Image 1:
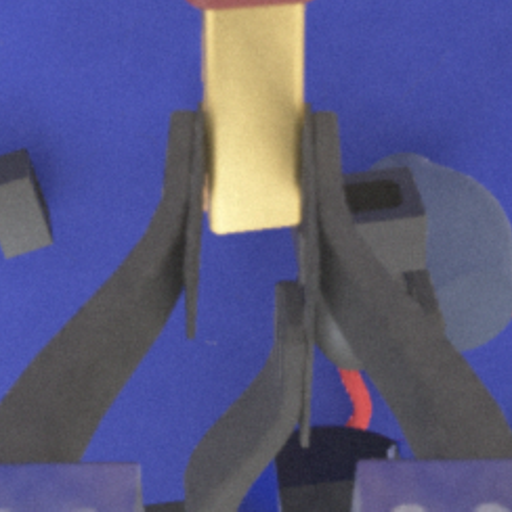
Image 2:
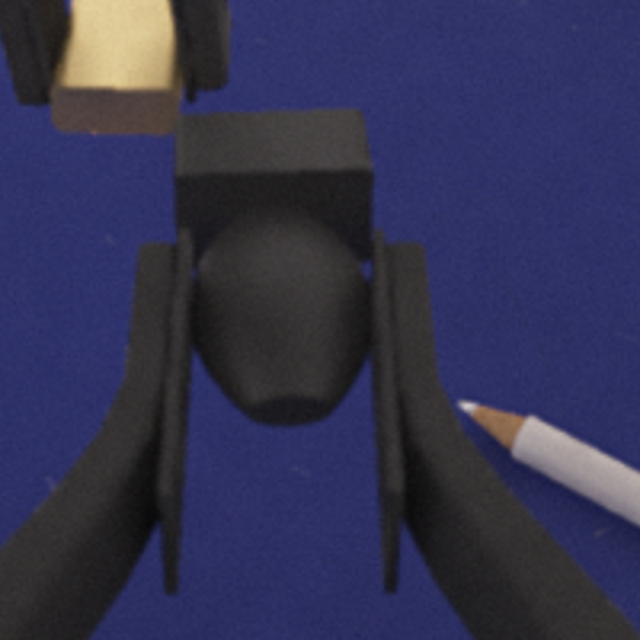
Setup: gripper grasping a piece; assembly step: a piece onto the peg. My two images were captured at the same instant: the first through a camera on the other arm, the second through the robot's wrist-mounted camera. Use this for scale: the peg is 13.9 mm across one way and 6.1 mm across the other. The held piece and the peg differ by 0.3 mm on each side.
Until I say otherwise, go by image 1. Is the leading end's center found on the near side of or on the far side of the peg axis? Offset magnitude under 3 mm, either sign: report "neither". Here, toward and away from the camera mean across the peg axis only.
far side

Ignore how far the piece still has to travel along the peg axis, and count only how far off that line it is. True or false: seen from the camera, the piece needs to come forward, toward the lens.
True

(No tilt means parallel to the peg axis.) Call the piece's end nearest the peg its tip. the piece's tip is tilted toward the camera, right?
yes

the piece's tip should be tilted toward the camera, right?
no

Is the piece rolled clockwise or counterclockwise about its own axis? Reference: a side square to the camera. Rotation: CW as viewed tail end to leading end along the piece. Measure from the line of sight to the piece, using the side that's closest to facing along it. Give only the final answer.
clockwise

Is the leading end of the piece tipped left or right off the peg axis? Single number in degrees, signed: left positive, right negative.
+3

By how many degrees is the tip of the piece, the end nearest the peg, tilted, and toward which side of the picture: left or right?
3° to the left

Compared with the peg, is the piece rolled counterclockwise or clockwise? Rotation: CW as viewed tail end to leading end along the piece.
counterclockwise

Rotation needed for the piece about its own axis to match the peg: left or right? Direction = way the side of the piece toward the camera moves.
right
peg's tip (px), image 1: (254, 215)
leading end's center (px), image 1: (356, 197)
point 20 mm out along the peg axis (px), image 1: (255, 311)
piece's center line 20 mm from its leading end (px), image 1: (357, 287)
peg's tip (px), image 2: (115, 110)
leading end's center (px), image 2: (269, 156)
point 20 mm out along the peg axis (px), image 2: (97, 223)
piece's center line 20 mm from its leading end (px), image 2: (278, 277)
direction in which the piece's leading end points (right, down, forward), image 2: [-0.07, -0.49, 0.87]
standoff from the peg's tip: 2.3 mm
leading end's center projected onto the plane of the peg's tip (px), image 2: (269, 145)
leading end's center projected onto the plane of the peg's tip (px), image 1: (356, 186)

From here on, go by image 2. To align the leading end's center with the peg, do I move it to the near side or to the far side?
near side

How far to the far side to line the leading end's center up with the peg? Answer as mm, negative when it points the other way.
-3.0

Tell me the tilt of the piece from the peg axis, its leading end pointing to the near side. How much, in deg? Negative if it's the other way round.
+1

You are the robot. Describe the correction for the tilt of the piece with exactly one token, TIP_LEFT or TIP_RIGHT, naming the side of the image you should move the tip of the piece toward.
TIP_RIGHT
